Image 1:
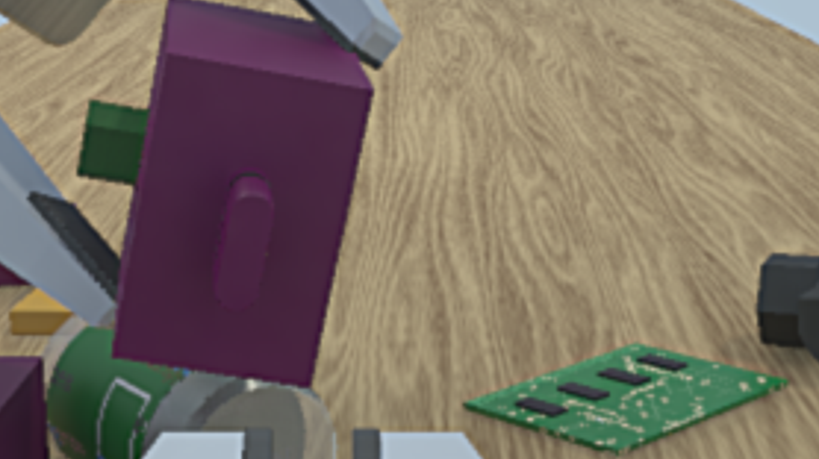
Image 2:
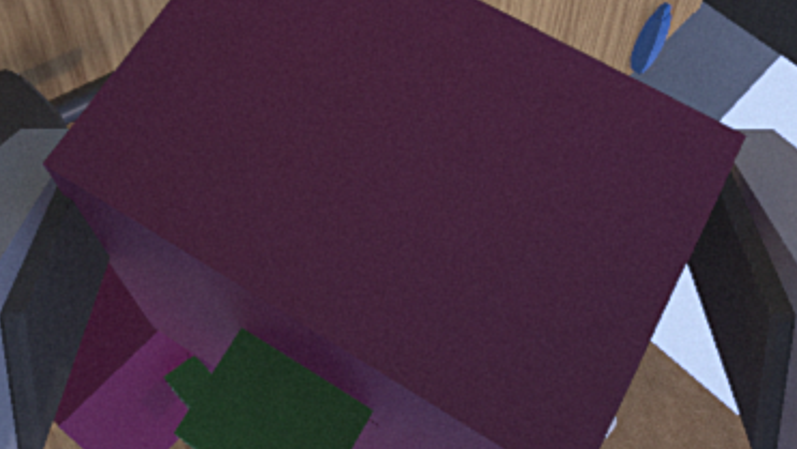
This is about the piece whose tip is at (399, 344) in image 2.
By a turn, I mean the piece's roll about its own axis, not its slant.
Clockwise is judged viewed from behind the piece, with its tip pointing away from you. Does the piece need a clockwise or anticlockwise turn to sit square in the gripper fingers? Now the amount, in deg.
Anticlockwise, 31°
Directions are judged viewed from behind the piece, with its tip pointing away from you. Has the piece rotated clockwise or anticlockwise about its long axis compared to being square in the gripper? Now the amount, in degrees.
Clockwise, 31°
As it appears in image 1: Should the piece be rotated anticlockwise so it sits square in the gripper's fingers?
No
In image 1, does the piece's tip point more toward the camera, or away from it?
Toward
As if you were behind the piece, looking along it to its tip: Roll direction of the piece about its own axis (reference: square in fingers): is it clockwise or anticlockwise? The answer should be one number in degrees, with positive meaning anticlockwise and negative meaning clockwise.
-31
